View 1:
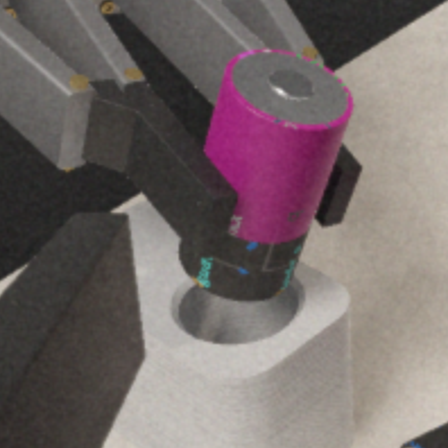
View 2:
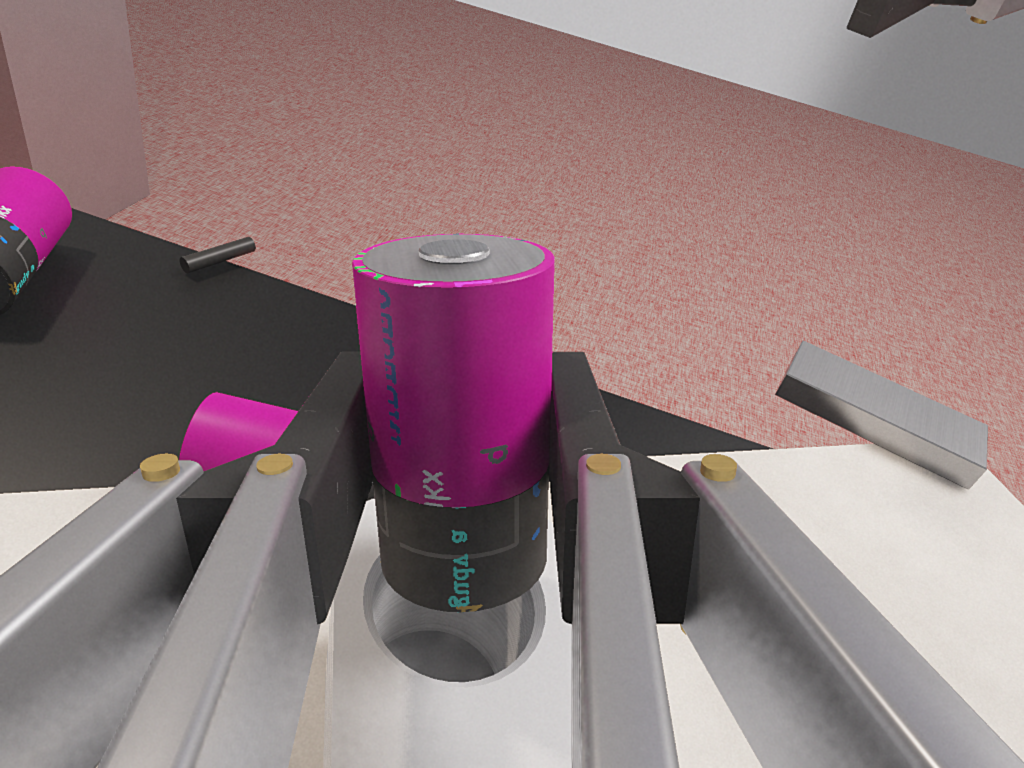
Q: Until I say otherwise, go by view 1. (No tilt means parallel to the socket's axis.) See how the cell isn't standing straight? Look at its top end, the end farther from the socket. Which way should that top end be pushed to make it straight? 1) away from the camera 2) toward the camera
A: 1
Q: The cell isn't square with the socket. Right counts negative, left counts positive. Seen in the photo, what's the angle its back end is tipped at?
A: -17°
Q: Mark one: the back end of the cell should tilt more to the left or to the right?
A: left
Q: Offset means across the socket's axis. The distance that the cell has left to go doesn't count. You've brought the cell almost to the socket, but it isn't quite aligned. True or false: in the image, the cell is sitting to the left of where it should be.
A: False
